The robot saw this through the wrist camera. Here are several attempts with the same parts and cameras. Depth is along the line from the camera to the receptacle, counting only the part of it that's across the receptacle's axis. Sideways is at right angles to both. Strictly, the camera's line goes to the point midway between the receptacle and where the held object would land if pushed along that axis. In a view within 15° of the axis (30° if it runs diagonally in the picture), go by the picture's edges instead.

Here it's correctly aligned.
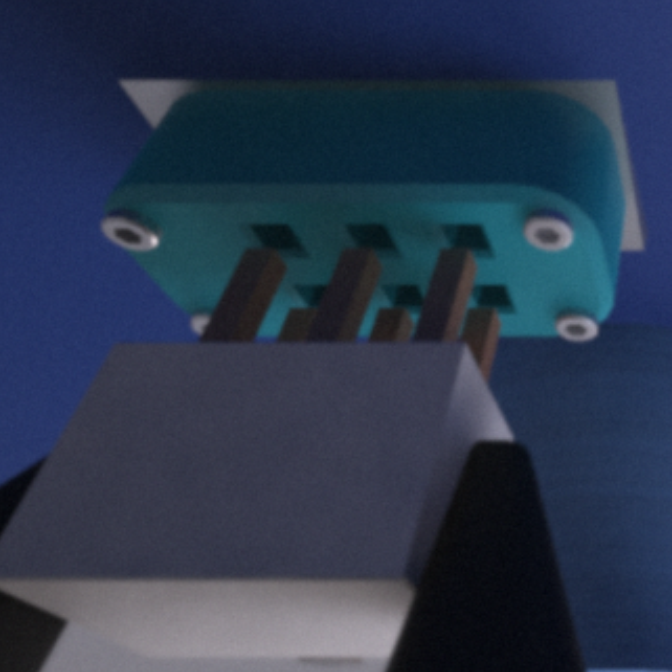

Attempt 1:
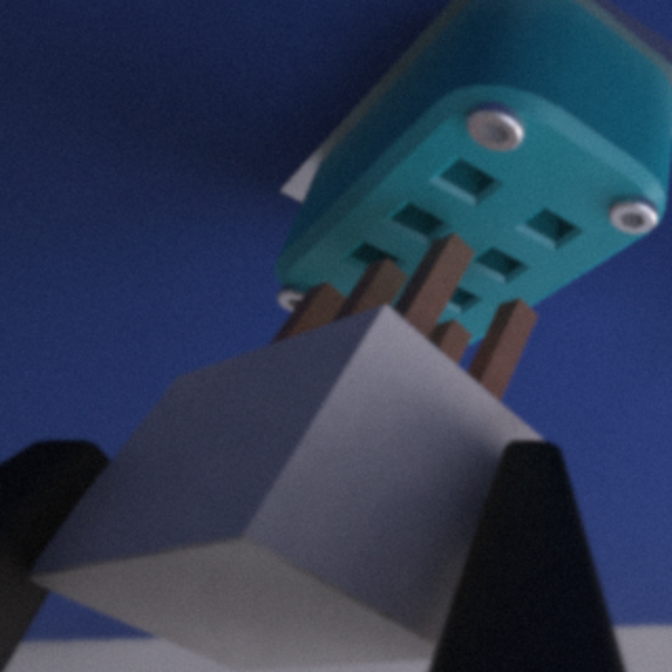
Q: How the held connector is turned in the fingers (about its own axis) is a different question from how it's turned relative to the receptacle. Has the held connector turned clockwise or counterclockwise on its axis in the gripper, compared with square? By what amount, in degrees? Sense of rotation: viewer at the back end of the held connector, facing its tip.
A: 29° counterclockwise
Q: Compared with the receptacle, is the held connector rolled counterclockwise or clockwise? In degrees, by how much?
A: 13° clockwise
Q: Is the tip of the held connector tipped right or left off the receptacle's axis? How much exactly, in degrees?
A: 10° right
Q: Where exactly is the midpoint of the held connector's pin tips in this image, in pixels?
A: [422, 301]
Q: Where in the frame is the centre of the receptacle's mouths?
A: [458, 245]

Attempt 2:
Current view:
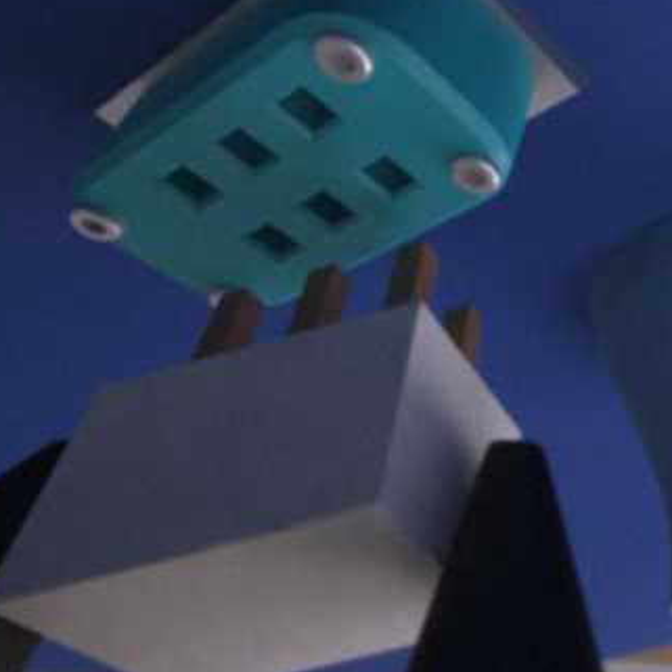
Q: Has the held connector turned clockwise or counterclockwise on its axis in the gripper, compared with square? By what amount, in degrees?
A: 13° counterclockwise
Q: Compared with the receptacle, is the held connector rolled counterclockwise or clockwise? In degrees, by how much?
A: 19° clockwise
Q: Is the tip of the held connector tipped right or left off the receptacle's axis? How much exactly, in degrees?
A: 3° left
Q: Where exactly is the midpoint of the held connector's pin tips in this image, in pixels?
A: [357, 308]
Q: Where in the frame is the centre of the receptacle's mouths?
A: [287, 183]

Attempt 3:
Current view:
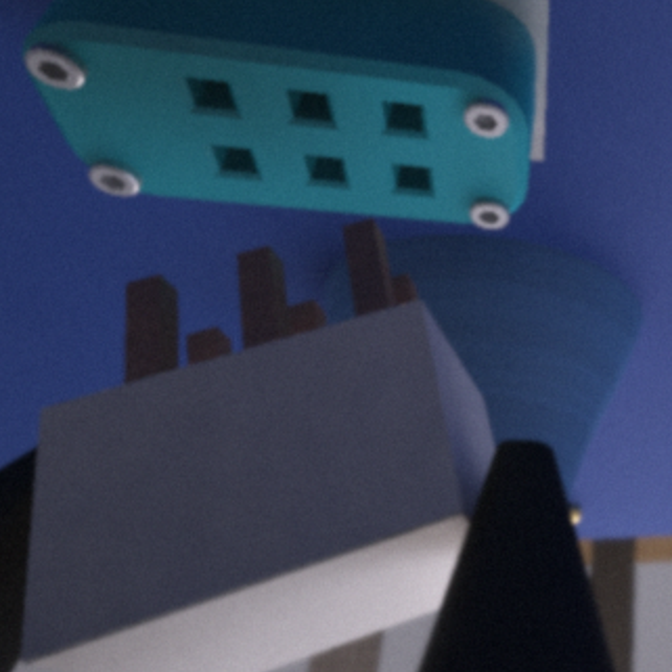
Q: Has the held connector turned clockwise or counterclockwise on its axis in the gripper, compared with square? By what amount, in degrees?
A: 1° clockwise
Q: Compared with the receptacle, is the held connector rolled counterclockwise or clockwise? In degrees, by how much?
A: 13° counterclockwise
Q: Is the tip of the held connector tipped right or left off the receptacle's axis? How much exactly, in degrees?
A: 16° left
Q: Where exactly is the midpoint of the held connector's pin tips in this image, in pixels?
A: [284, 285]
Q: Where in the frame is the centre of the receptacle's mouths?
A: [316, 141]

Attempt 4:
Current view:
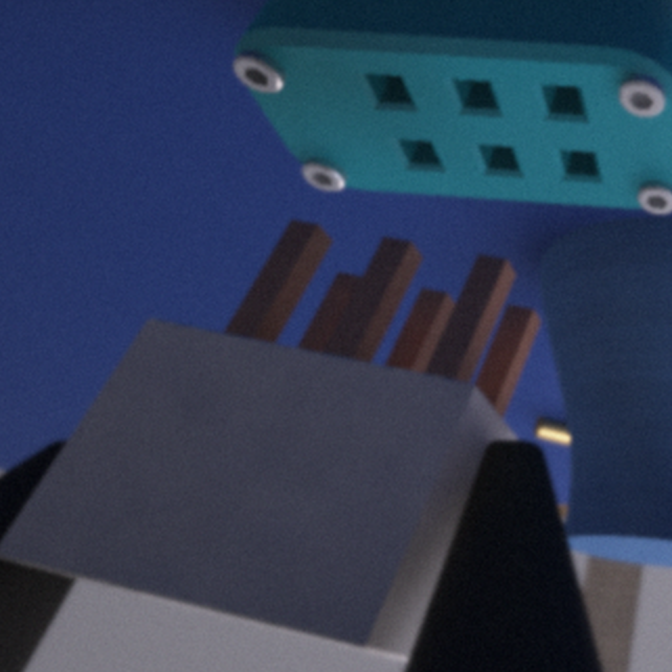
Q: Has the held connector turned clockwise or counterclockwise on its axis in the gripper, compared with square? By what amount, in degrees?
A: 1° counterclockwise
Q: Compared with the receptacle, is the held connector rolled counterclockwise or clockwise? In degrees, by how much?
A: 0°
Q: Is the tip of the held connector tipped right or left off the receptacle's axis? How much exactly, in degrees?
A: 4° right
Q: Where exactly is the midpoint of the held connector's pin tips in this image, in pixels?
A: [422, 273]
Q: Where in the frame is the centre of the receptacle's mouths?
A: [486, 131]

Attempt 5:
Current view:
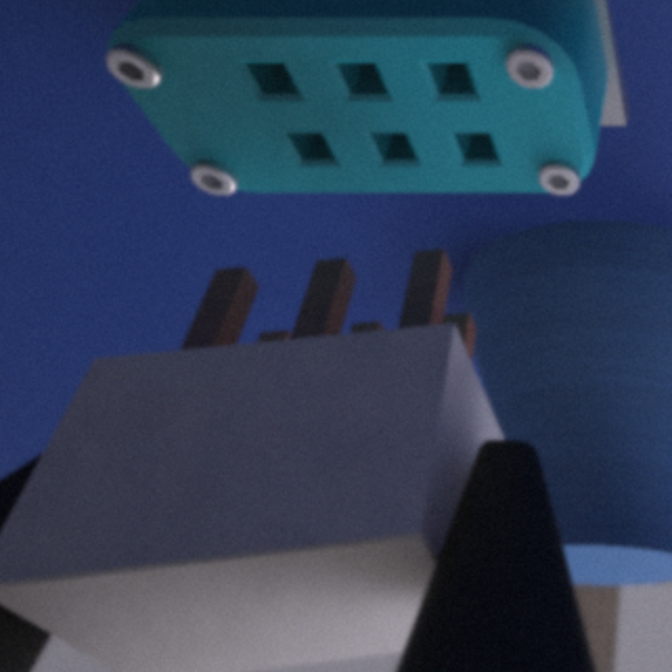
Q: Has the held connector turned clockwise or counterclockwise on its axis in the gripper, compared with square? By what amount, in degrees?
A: 0°
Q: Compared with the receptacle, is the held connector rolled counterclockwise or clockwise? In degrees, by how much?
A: 0°
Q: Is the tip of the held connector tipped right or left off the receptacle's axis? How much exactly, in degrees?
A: 3° left
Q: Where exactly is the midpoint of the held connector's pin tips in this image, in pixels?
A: [354, 301]
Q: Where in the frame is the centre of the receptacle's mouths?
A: [377, 117]
